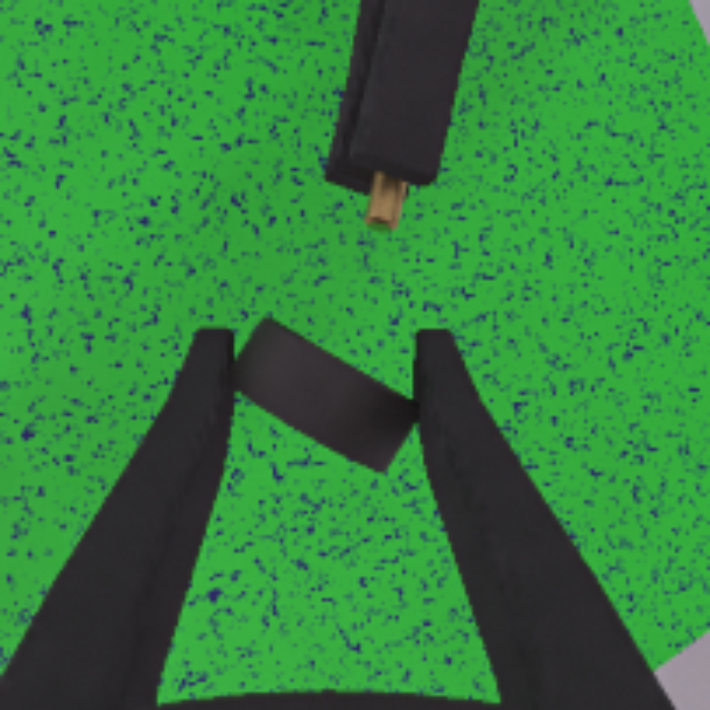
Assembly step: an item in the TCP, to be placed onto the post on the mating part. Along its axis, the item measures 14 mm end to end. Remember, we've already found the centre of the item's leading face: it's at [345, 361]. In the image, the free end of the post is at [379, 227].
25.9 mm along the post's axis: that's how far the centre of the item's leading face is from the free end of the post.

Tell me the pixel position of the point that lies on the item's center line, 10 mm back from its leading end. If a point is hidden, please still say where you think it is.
[314, 409]

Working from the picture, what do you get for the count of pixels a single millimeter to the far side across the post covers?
1.8

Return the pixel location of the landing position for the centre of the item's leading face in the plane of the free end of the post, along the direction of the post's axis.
[376, 226]

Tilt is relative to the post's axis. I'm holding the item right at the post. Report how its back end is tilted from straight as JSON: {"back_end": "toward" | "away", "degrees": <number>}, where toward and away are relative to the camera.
{"back_end": "away", "degrees": 11}
